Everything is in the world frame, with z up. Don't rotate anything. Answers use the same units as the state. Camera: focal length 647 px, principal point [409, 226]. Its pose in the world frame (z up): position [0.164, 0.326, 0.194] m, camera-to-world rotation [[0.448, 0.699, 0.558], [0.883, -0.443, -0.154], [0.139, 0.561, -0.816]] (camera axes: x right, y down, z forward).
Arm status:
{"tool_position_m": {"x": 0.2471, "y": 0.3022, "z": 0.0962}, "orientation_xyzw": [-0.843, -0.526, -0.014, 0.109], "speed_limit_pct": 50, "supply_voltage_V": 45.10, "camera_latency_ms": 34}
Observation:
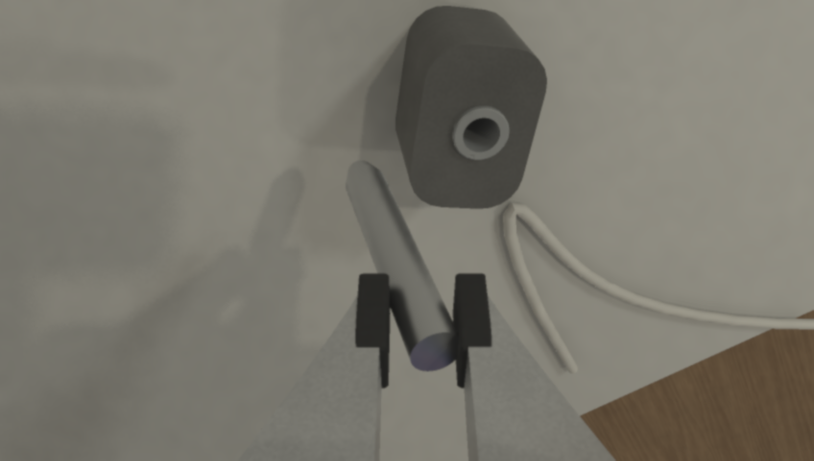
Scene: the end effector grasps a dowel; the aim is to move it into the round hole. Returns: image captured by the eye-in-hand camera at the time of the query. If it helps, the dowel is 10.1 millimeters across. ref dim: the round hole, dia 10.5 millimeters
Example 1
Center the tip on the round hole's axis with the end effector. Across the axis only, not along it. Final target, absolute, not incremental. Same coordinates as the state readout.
{"x": 0.2614, "y": 0.3338, "z": 0.0962}
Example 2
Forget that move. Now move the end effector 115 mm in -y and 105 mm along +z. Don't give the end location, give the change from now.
{"x": 0.0000, "y": -0.1150, "z": 0.1050}
